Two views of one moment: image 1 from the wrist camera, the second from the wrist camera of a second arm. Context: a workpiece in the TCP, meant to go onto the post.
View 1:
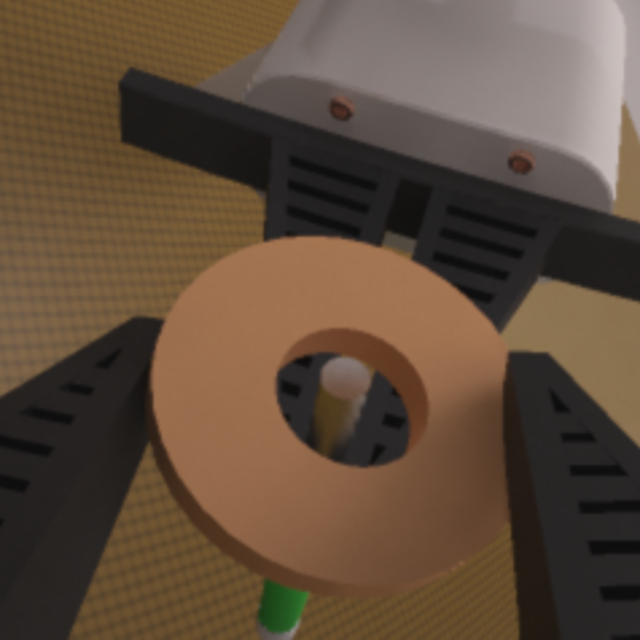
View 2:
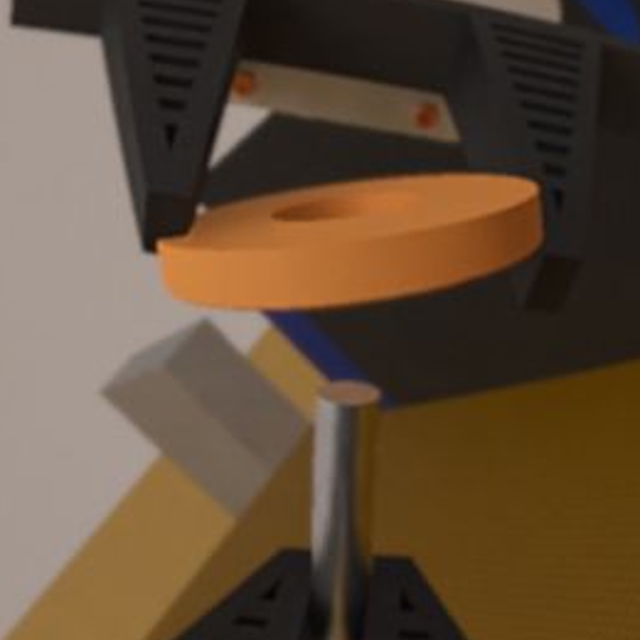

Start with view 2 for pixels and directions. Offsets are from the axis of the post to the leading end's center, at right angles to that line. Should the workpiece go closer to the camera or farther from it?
Closer

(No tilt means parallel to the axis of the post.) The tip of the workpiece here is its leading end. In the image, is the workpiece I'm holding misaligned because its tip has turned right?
Yes

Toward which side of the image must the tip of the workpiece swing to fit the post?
Left

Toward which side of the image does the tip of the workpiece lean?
Right
